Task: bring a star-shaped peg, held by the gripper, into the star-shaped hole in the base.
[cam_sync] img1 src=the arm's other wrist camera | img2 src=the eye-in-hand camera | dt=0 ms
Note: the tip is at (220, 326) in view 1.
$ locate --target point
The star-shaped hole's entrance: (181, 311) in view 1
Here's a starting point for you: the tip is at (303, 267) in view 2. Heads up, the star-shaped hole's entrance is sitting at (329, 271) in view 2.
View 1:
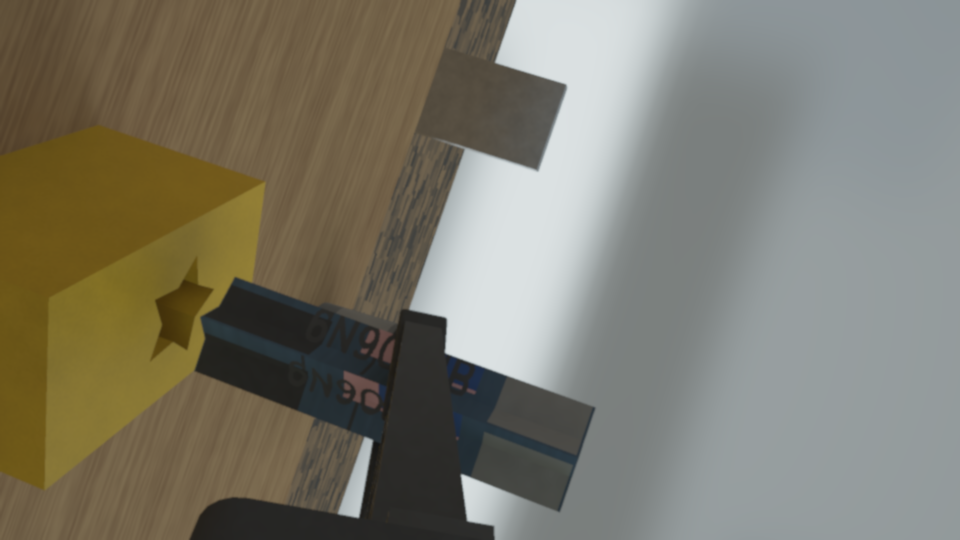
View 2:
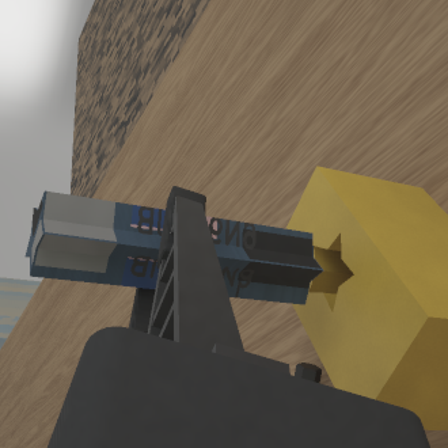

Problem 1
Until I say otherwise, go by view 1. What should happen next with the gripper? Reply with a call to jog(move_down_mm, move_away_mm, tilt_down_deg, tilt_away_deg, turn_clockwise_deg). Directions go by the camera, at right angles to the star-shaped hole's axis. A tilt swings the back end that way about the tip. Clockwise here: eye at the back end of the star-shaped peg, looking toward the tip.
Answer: jog(0.0, 0.0, 0, 0, 0)
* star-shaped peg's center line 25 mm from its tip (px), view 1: (314, 360)
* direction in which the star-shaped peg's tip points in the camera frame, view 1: [-0.93, -0.32, 0.17]
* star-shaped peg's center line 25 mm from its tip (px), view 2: (238, 259)
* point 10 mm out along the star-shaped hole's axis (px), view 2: (305, 268)
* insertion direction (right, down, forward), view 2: [0.90, 0.18, 0.41]
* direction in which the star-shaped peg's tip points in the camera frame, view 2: [0.90, 0.18, 0.41]
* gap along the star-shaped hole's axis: 10.8 mm
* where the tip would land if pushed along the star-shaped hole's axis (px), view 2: (329, 271)
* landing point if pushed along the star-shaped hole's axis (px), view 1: (181, 311)
